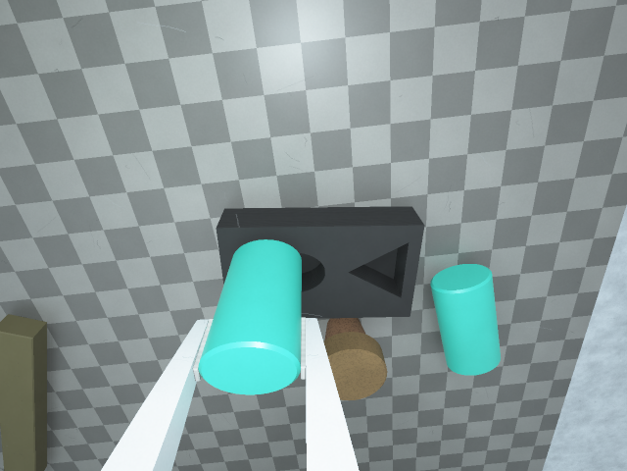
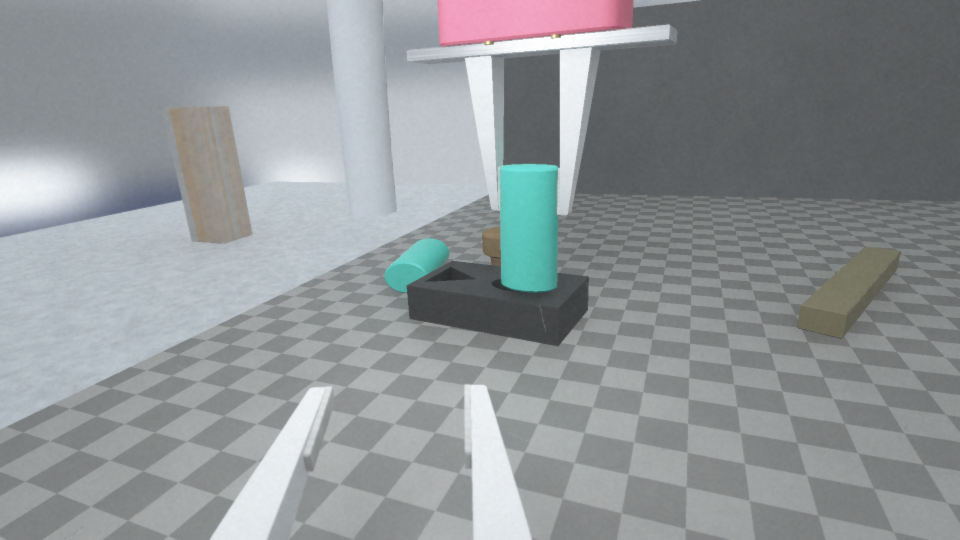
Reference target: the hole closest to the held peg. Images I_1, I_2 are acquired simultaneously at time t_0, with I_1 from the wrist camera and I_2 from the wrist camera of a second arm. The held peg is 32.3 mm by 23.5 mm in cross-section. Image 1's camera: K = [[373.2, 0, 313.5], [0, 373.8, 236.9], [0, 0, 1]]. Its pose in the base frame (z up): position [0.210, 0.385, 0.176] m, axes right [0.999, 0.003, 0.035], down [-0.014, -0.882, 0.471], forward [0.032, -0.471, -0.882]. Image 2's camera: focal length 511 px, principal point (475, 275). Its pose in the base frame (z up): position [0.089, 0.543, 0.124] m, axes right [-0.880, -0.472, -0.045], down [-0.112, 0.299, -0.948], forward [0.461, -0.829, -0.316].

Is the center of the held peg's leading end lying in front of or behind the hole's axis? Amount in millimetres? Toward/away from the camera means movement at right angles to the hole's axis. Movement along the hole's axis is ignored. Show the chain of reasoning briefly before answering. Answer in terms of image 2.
Image 2: tip at (528, 285), hole at (517, 284)
Image 1: tip at (267, 260), hole at (292, 273)
Let g be the gap along the axis, d the offset away from image 2's camera, and s the offset to the right in image 2
s ≈ 6.4 mm
In image 2 it looks -0.7 mm out along the axis: 0.94 g + 0.34 d = -0.7
In image 1 it looks -5.8 mm out along the axis: 0.55 g + 0.75 d + 0.37 s = -5.8
Solving: g = 4.3 mm, d = -14.1 mm
=> 14.1 mm in front
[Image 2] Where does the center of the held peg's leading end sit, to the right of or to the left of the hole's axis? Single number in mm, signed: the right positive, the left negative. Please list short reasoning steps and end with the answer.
Tip at (528, 285), hole at (517, 284)
Gap along the axis ≈ 4.3 mm
Pushed straight in, it lands at (528, 292)
Its miss has a component of 11.1 px to the right
Scale that way ≈ 1.74 px/mm
Offset = 11.1 / 1.74 = 6.4 mm
=> 6.4
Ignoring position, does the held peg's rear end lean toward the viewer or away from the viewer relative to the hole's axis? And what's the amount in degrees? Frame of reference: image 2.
0°
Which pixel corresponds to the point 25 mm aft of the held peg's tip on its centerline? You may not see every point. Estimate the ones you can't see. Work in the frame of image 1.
(262, 292)
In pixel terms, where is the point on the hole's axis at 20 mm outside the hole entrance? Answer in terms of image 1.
(291, 298)
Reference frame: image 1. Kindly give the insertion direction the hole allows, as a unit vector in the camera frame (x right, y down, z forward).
[-0.03, -0.47, 0.88]
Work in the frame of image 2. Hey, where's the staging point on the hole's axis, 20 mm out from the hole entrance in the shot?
(516, 251)
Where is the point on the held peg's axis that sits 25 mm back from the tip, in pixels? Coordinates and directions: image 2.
(528, 242)
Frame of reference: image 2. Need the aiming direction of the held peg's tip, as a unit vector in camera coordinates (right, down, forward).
[0.03, 0.95, 0.31]
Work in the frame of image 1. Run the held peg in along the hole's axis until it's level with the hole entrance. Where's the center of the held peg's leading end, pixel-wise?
(267, 255)
